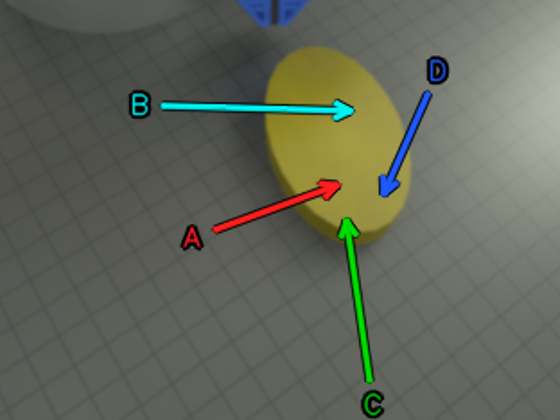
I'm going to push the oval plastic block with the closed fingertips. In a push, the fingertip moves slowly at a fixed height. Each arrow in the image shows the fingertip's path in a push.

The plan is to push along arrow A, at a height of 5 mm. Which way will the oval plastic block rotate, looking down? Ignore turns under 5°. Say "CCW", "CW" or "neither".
CCW
